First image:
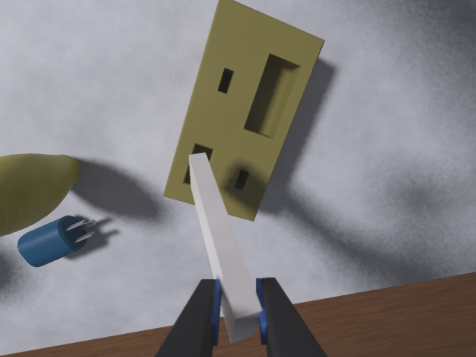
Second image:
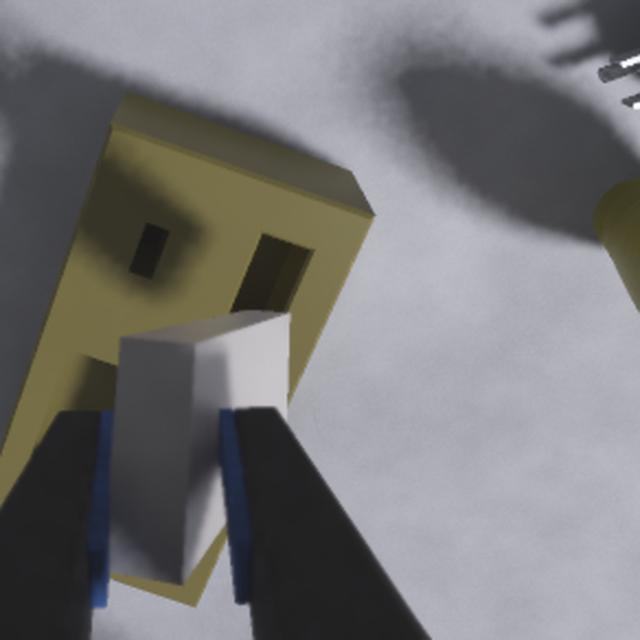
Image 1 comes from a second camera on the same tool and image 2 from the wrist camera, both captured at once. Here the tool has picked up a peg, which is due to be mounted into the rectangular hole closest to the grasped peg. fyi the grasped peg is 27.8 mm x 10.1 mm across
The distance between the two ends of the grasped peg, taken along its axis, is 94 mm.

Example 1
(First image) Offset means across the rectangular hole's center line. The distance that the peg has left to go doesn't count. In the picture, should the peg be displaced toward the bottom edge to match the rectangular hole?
Yes

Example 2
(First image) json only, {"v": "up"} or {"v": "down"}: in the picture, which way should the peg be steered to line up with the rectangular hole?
{"v": "down"}

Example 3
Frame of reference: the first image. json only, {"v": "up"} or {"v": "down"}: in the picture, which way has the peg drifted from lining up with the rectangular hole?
{"v": "up"}

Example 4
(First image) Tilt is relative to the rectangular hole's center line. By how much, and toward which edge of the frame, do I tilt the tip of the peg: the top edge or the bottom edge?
26° toward the bottom edge

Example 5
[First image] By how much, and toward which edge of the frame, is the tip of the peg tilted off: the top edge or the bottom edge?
26° toward the top edge

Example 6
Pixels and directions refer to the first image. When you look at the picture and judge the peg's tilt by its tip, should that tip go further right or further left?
The tip should go further right.

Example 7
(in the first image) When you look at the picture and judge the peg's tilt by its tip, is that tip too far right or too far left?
The tip is too far left.

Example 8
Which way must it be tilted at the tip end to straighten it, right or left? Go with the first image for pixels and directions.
right

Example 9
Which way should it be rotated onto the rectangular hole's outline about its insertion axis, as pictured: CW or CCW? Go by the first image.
CW

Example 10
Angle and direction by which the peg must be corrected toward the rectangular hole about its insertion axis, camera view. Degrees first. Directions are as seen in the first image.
20° clockwise

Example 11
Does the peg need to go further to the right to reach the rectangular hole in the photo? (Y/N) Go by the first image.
N

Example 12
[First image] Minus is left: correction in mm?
-1 mm
